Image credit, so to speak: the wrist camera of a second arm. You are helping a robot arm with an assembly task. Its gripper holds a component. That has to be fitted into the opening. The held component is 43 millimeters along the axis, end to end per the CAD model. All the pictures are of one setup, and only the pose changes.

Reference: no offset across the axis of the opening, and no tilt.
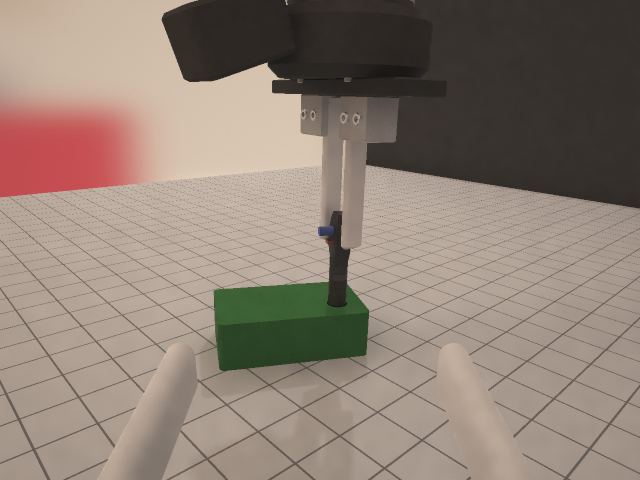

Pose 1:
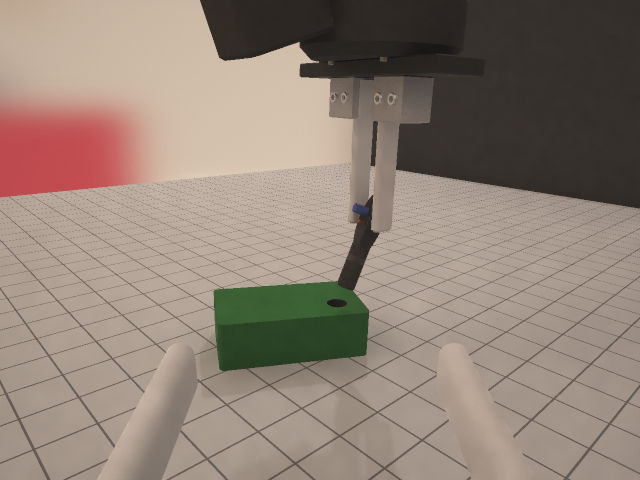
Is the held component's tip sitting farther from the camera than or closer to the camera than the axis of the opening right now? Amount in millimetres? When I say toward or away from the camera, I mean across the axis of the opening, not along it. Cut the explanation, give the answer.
3.9 mm closer

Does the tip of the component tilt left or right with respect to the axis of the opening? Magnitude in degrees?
18 deg left

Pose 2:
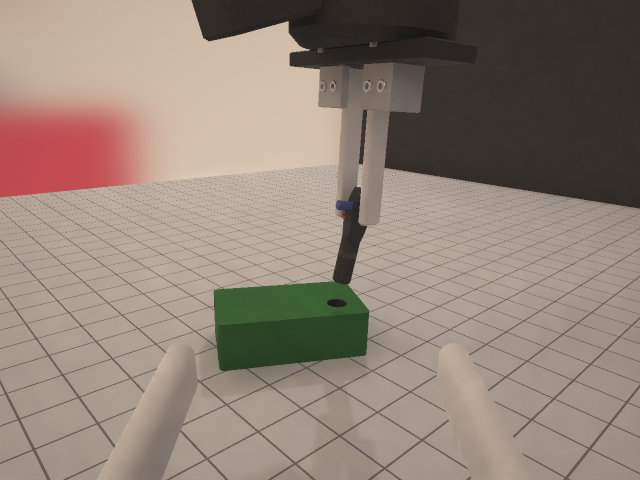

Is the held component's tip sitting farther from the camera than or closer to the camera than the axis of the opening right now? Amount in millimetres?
2.2 mm closer

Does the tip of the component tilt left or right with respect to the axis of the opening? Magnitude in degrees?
10 deg left

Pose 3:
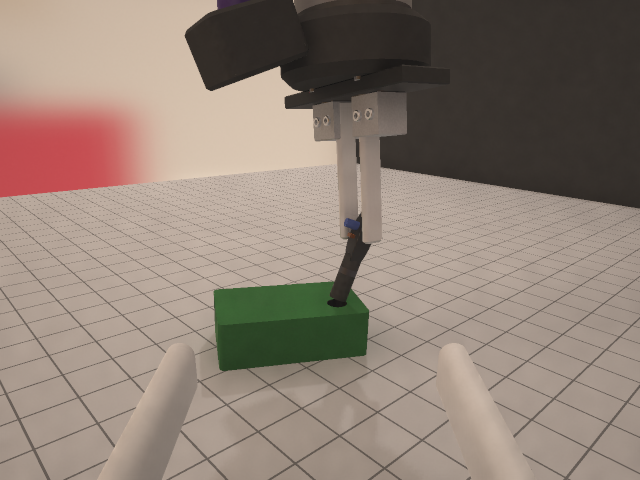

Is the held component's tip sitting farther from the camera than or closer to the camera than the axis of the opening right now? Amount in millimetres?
1.7 mm farther

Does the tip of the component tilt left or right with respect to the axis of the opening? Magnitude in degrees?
18 deg left

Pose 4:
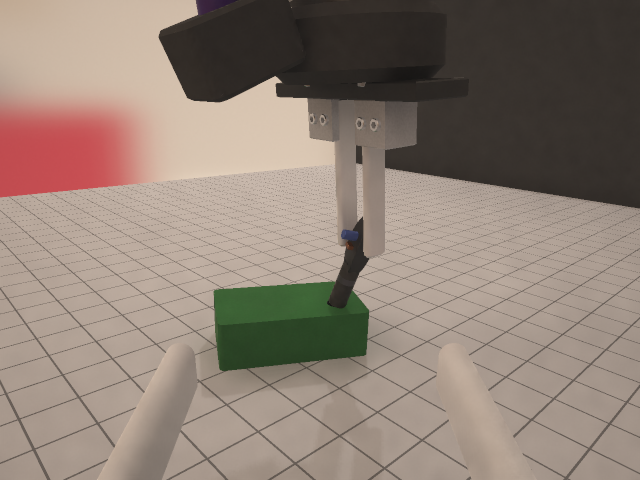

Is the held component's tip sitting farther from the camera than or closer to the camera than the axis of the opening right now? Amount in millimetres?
3.1 mm closer

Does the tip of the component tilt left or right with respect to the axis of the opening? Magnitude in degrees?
17 deg left

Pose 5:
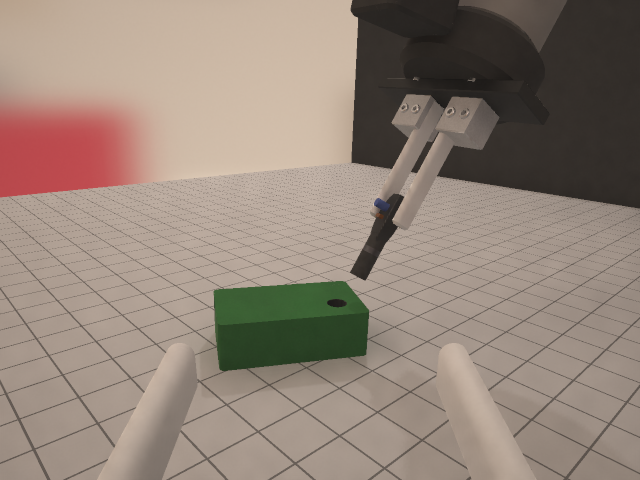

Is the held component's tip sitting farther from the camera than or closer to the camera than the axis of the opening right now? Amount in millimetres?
7.0 mm farther

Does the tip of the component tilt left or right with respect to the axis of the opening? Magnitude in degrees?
25 deg left

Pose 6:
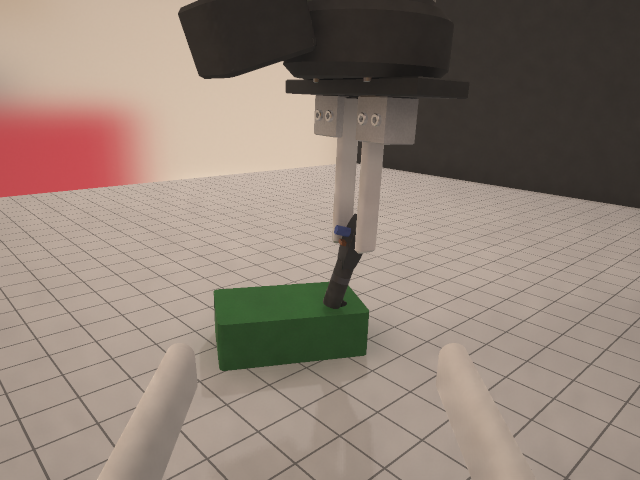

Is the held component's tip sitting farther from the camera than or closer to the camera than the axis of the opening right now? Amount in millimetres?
4.9 mm closer

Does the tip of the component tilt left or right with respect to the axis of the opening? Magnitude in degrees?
16 deg left

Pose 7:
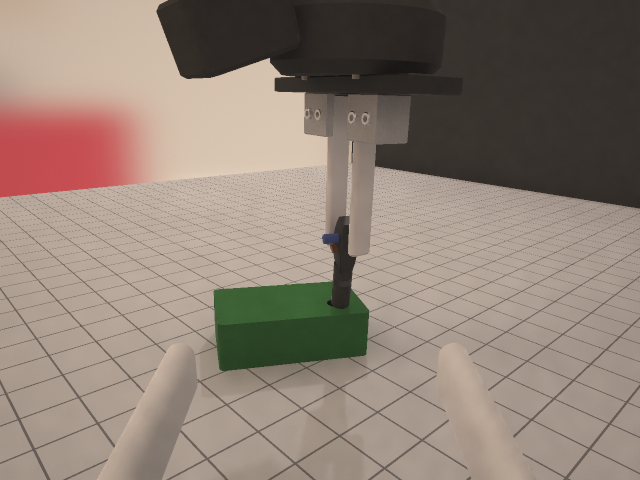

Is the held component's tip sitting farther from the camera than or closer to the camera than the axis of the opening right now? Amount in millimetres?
4.1 mm closer

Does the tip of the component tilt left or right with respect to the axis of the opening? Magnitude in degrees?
1 deg left
